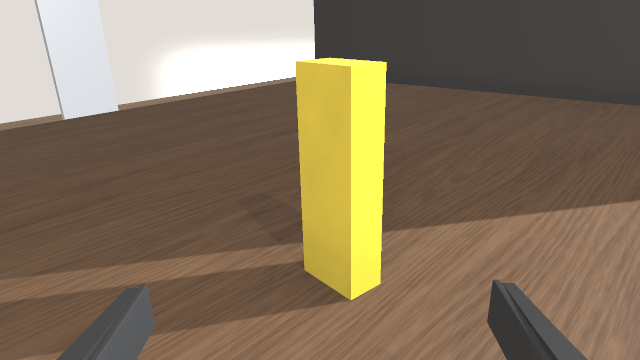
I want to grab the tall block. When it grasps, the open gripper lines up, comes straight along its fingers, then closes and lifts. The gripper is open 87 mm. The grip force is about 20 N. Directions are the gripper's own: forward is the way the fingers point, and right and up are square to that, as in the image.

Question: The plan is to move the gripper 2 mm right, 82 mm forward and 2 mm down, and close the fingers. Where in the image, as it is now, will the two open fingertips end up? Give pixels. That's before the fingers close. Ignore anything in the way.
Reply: [227, 191] and [426, 187]

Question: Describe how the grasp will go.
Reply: It slips out as the fingers close.

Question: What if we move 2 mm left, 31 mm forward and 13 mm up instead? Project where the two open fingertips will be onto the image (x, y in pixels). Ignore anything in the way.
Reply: [176, 210] and [453, 205]

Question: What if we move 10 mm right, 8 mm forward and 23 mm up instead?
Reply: [188, 209] and [529, 203]
